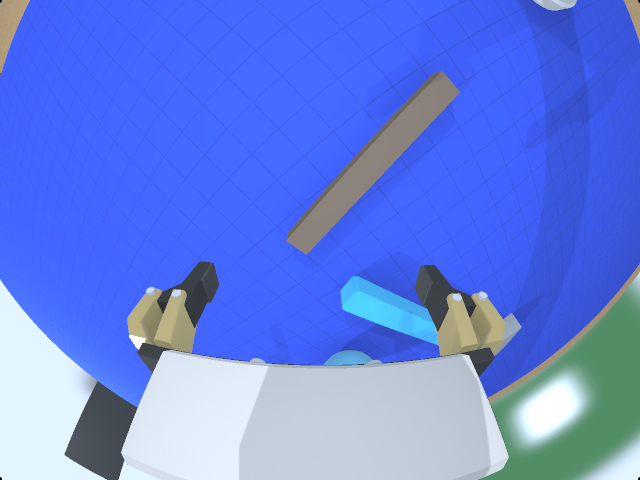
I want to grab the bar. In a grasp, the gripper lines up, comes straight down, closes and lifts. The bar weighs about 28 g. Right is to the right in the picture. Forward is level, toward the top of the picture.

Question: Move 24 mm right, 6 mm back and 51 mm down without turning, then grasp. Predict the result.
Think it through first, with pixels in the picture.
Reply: Open fingertips: (275, 237) and (422, 239)
Their height above the table: 5 mm
Way in: clear.
The fingers overlap it by 7 mm from their tips.
Width at the pads: 26 mm
Once gripped, the pads press on it head-on.
Weight: about 28 g
Center of mass: (370, 162), 67 mm horizontally from the middle of where it's gripped
The pads can hold that.
Answer: It's held firmly, and lifts cleanly.
